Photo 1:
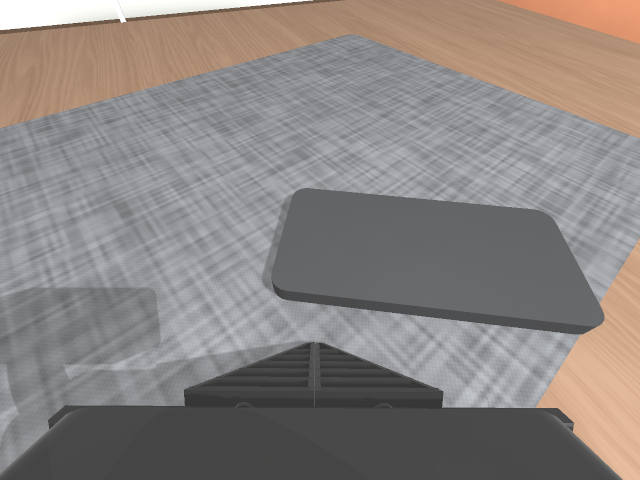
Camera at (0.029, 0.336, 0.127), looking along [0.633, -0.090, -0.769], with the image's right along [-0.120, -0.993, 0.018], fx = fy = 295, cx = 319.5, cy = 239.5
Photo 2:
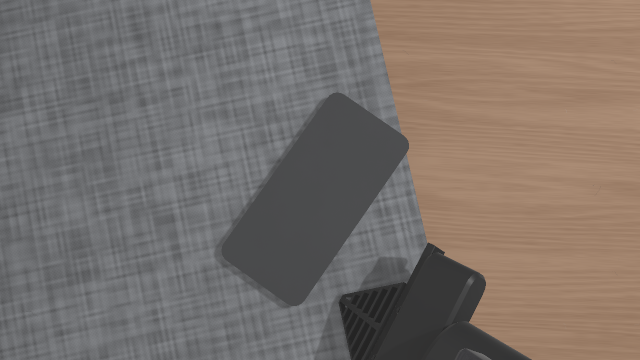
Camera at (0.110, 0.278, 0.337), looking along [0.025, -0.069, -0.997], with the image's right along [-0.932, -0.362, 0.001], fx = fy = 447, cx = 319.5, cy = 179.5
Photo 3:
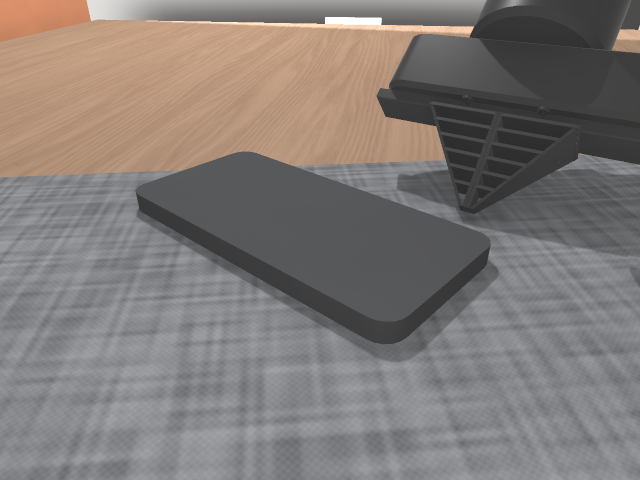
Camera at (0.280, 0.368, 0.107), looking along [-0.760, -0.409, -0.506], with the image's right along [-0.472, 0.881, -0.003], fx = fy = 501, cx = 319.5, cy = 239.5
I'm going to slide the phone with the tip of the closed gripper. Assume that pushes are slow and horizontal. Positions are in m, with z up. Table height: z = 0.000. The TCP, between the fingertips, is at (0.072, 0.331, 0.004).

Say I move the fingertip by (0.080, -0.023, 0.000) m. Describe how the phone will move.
It slides, and turns clockwise by about 35° (seen from above).

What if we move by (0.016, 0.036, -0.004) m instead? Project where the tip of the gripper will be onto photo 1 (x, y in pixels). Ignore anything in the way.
(231, 325)

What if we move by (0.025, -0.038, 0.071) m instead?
(435, 162)
